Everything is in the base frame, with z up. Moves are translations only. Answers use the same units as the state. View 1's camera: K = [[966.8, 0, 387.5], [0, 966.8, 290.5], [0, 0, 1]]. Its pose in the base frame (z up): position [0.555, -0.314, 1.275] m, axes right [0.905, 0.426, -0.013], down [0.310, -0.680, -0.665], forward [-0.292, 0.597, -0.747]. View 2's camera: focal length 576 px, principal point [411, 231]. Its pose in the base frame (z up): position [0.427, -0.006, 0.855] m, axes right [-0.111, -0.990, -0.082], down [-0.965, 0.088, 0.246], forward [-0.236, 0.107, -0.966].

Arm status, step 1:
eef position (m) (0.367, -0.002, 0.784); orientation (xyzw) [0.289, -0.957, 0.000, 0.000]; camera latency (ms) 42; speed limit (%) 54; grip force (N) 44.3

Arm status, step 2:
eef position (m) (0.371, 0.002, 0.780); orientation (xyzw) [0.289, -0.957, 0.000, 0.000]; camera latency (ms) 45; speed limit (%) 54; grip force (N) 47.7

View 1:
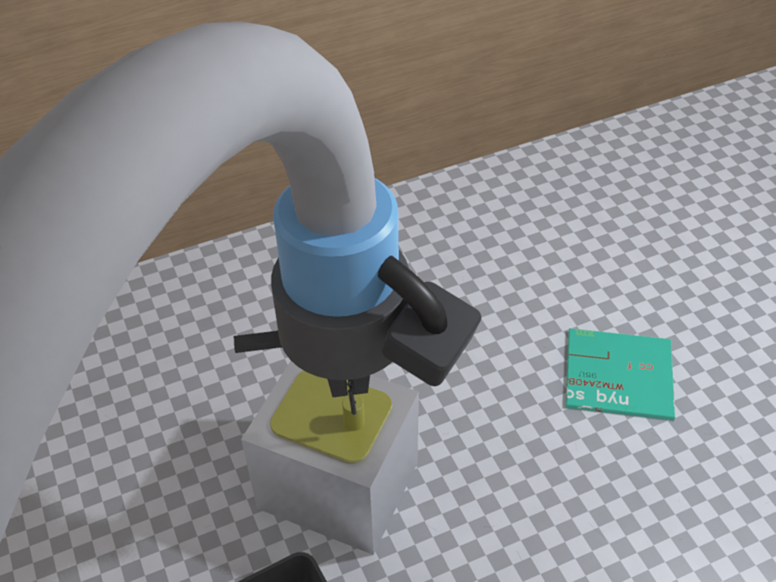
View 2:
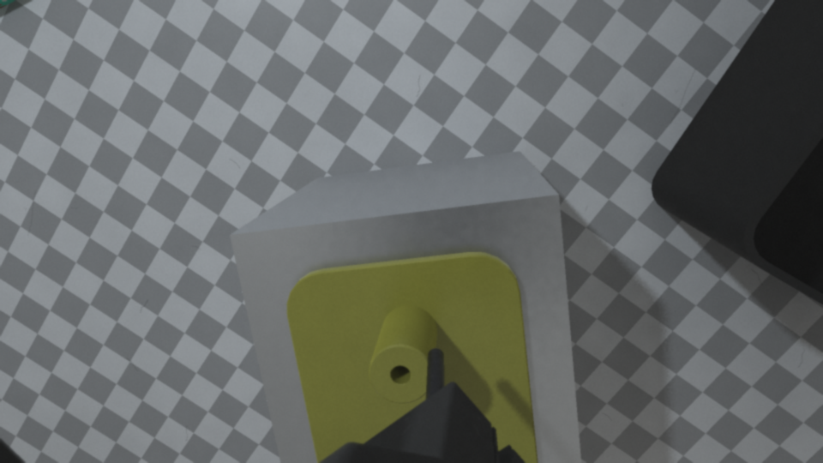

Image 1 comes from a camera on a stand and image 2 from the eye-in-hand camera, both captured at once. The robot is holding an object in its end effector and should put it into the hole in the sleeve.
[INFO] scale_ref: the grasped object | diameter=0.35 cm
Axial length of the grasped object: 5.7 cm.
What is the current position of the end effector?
(0.371, 0.002, 0.780)
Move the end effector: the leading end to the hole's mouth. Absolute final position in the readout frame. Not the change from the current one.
(0.366, 0.010, 0.778)
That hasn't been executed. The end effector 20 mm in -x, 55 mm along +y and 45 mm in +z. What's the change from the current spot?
(-0.020, 0.055, 0.045)
